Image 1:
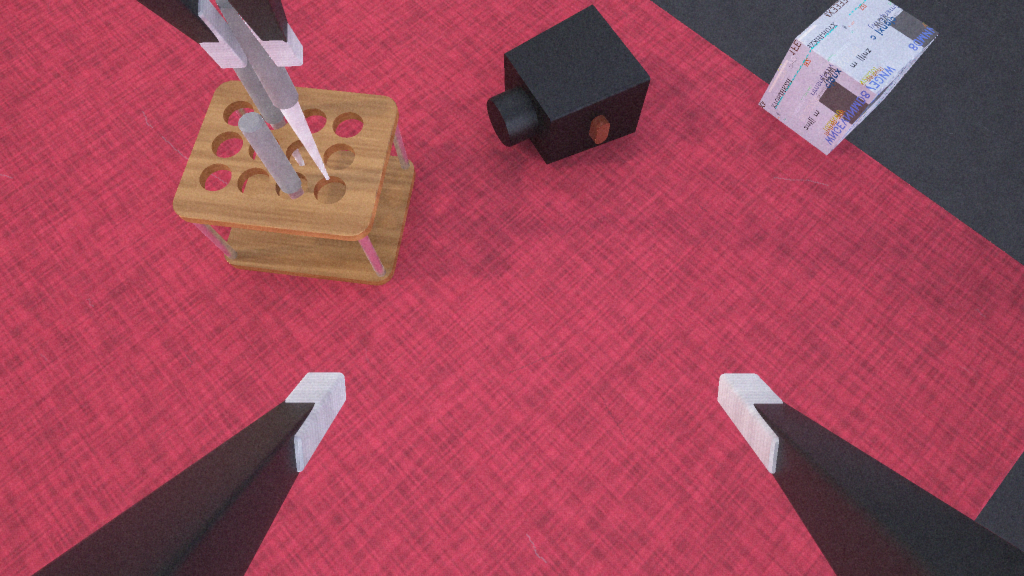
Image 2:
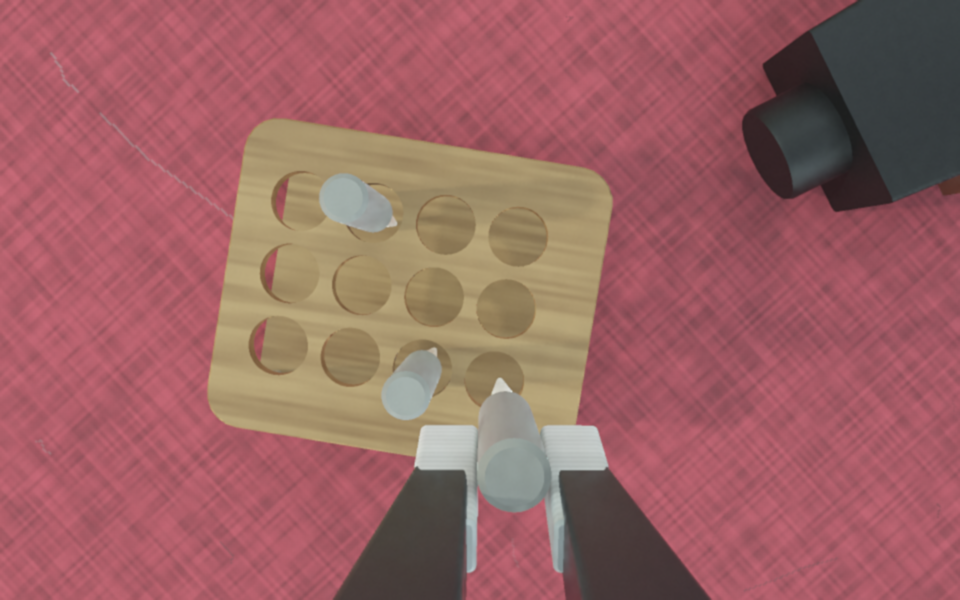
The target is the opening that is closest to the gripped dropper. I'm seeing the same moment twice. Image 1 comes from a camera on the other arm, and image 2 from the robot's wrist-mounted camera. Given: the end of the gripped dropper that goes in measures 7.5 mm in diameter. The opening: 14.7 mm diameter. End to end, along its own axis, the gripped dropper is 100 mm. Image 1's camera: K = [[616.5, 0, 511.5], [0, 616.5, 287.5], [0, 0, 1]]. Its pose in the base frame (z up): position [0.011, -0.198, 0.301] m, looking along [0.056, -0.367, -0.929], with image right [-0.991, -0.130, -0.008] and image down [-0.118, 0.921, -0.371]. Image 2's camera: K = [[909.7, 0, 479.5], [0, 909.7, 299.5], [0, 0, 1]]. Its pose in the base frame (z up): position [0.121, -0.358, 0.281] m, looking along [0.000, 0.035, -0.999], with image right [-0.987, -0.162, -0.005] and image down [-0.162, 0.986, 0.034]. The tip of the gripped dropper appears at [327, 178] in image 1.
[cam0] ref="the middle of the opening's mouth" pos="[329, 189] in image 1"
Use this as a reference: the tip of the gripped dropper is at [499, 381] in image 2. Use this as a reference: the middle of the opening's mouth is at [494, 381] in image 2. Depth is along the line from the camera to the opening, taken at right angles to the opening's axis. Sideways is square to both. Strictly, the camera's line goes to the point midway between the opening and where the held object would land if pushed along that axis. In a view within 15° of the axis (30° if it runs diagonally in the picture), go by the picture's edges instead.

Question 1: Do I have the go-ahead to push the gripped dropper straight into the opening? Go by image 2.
Yes. It's lined up and straight, so slide it straight in.
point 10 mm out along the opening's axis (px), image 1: [323, 178]
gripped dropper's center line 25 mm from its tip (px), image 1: [310, 145]
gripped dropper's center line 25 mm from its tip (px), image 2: [502, 395]
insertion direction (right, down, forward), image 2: [0.01, -0.03, 1.00]
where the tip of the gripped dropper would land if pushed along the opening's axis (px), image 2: [499, 377]
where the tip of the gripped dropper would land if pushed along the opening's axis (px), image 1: [332, 188]
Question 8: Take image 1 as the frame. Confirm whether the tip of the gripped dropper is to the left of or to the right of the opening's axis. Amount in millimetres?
1.5 mm right
